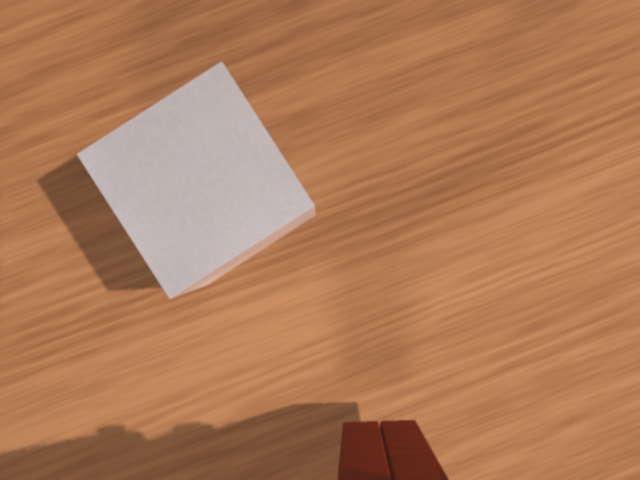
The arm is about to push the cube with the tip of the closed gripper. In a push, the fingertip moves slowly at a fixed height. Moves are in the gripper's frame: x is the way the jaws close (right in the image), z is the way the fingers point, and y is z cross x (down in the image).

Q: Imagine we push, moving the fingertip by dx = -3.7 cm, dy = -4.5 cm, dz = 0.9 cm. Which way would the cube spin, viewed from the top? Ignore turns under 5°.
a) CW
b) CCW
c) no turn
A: a

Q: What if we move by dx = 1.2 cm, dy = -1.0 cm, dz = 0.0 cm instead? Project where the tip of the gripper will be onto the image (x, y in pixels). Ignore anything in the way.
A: (445, 396)
